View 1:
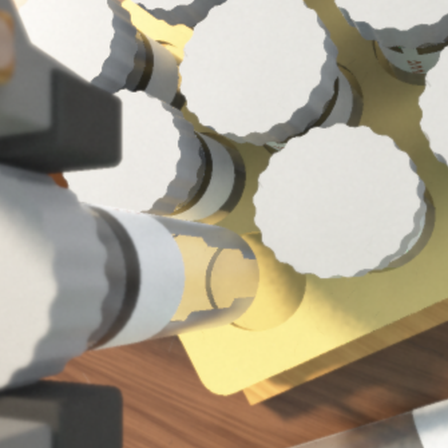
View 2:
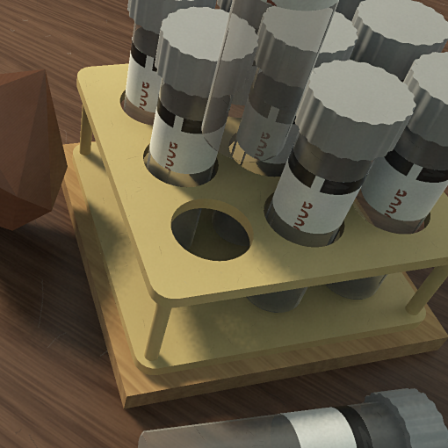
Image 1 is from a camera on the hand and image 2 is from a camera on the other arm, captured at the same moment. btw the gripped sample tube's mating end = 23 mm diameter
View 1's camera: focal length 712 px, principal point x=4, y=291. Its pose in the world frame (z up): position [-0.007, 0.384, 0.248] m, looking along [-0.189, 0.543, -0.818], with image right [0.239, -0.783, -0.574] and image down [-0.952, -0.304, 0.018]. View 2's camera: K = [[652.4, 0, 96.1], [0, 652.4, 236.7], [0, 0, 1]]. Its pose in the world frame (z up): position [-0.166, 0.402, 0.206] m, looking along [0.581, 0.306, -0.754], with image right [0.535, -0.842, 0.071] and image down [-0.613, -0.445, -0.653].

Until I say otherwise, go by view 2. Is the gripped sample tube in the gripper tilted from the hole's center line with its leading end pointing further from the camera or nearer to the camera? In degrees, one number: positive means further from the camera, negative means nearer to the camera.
0
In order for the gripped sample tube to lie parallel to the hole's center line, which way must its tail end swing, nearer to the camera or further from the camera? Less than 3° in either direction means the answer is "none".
none
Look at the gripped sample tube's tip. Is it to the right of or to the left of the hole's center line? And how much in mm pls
0 mm
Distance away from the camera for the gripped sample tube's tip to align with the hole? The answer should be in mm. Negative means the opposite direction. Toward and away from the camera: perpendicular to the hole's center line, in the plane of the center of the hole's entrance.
-1
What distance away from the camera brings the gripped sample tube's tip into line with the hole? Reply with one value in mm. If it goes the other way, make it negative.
-1
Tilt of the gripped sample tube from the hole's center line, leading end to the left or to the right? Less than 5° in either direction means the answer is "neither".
neither
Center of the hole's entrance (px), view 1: x=253, y=281
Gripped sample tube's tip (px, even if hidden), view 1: x=208, y=276
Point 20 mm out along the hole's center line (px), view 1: x=230, y=282
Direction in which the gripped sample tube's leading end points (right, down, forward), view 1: [0.57, -0.02, 0.82]
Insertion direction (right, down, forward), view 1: [0.57, -0.02, 0.82]
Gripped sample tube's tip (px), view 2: x=242, y=136
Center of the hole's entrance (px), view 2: x=212, y=228
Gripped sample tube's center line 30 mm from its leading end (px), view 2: x=271, y=40
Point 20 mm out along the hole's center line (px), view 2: x=225, y=183
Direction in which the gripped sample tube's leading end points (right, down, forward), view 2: [-0.07, 0.65, 0.75]
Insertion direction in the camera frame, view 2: [-0.07, 0.65, 0.75]
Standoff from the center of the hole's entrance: 37 mm
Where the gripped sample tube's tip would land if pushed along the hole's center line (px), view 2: x=214, y=226
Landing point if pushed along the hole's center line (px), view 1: x=255, y=276
